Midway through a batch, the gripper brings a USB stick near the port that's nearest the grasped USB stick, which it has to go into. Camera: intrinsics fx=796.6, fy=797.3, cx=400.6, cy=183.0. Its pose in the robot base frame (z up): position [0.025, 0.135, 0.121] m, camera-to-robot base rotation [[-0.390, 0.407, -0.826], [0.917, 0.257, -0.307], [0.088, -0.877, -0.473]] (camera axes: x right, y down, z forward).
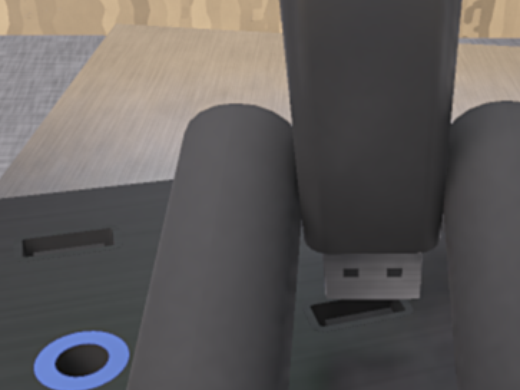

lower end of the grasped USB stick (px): [372, 285]
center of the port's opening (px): [357, 308]
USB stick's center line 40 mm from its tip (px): [371, 29]
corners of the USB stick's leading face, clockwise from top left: [327, 271], [418, 271], [419, 299], [325, 300]
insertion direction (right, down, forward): [-0.09, 0.88, 0.47]
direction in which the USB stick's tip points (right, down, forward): [-0.02, 0.69, 0.73]
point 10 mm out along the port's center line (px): [362, 247]
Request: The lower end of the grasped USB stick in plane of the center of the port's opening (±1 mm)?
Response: no
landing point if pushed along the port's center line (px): [369, 326]
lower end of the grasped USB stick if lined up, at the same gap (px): [361, 267]
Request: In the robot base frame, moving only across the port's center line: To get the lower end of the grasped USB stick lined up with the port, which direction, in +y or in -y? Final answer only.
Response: -y
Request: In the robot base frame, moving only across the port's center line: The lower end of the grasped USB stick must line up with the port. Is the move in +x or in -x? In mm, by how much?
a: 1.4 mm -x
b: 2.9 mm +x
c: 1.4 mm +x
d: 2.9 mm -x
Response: d
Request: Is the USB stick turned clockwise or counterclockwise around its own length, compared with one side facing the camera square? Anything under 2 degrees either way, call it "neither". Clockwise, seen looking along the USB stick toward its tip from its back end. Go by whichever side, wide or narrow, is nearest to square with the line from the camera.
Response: neither
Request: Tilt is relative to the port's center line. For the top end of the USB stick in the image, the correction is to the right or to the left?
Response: right
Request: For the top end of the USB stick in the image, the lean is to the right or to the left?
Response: left
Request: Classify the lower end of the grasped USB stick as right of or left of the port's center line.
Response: right
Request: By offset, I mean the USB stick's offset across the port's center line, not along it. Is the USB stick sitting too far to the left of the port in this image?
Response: No
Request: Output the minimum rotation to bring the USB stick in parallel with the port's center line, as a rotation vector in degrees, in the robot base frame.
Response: [4, -18, 0]
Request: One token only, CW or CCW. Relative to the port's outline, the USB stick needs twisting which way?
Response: CCW
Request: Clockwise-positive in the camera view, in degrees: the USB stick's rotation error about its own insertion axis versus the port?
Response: 21°
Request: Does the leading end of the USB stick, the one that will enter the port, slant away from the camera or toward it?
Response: away
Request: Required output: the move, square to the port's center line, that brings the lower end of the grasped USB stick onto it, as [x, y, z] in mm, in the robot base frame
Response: [-2.9, -3.1, 0.0]
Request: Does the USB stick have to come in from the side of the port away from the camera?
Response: No
